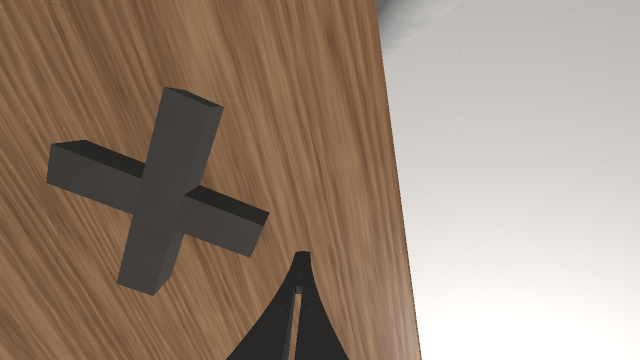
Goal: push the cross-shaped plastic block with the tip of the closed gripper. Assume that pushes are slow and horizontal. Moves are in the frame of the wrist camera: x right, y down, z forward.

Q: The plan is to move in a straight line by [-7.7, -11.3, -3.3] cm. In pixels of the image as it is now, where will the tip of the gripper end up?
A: [153, 63]

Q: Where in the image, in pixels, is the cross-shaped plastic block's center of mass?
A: [168, 199]

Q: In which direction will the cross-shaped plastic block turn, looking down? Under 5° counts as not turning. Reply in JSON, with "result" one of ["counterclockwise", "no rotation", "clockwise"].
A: {"result": "counterclockwise"}
